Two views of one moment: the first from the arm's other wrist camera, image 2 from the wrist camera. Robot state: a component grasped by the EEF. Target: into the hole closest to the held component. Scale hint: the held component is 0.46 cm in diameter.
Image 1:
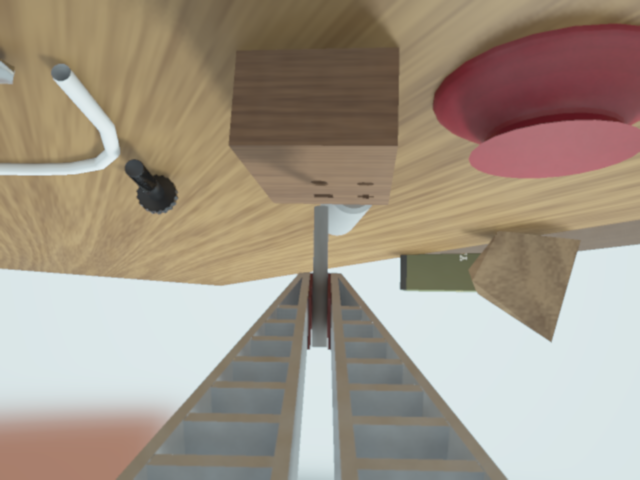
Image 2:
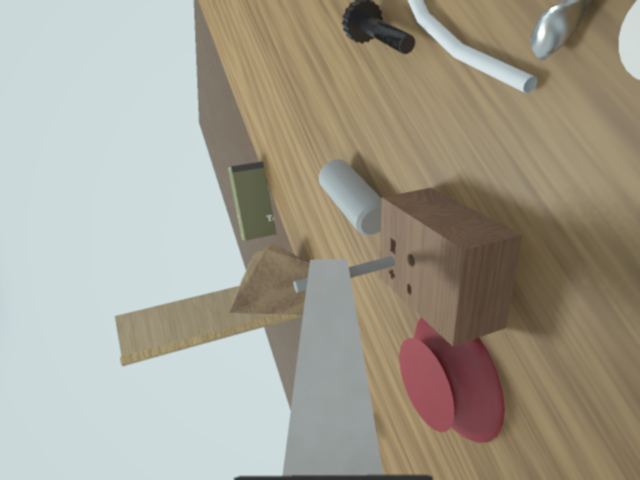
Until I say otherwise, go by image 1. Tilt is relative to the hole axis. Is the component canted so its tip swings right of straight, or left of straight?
Left

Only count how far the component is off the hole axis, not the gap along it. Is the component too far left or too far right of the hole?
right

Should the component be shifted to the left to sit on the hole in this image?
Yes

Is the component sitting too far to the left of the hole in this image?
No

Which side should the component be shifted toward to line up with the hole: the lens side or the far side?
the lens side

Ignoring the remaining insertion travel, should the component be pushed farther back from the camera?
No.

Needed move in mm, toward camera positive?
3.8 mm
